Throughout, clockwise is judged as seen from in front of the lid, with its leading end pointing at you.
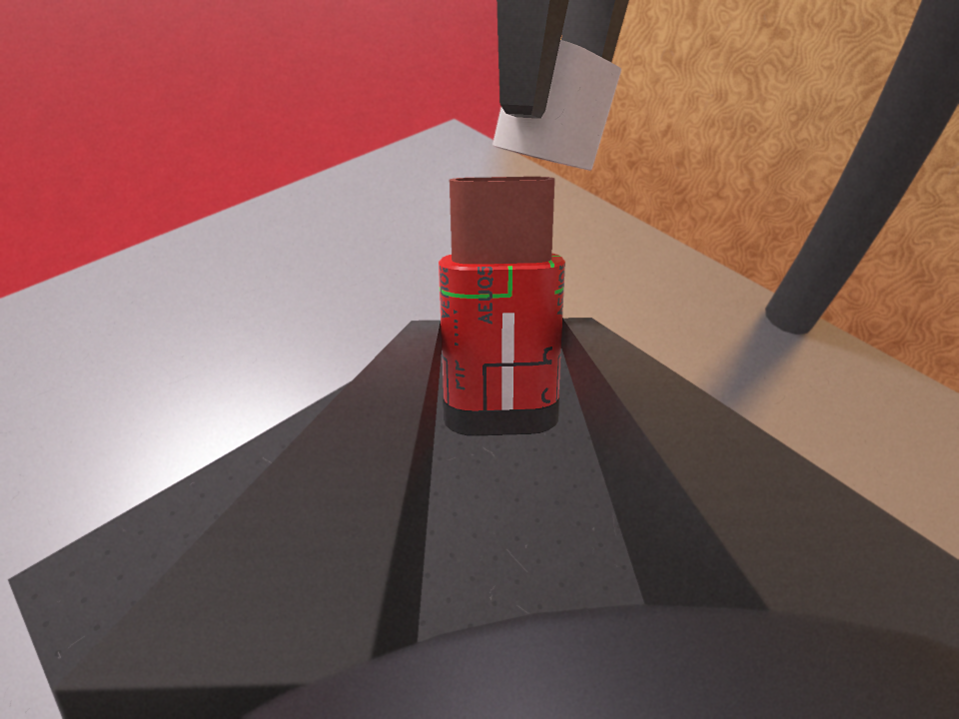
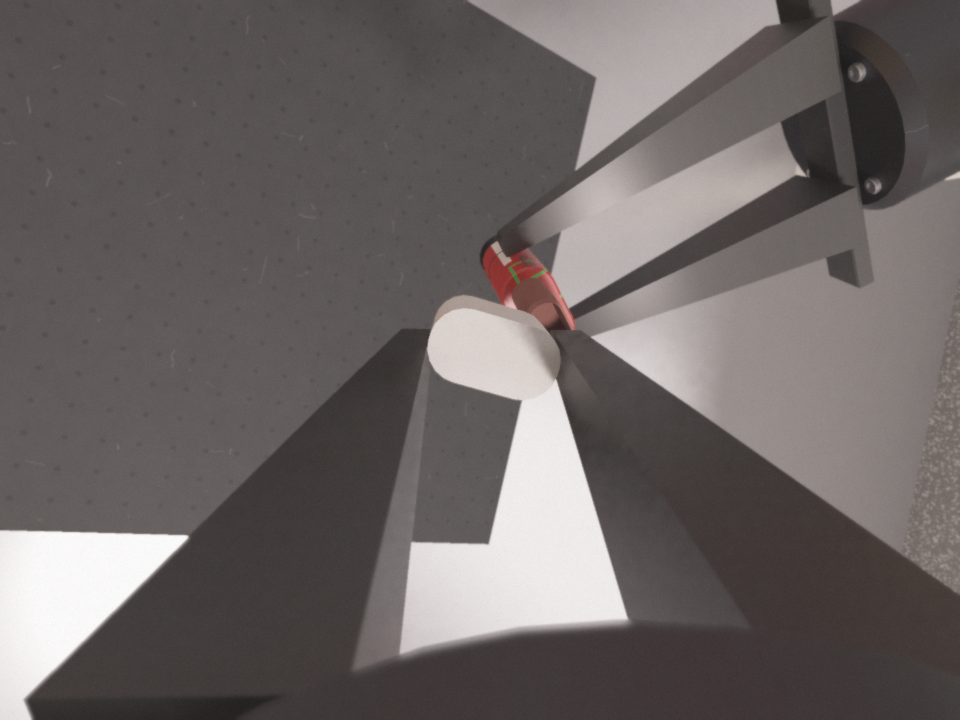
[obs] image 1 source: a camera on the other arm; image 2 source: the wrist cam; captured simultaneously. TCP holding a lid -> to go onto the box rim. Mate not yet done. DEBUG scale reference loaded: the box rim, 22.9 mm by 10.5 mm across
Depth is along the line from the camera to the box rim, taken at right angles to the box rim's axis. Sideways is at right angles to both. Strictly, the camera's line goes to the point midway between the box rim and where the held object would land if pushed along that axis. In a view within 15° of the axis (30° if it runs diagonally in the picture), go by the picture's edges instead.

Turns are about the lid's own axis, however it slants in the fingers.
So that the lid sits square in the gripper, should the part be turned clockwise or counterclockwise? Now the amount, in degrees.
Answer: clockwise, 16°
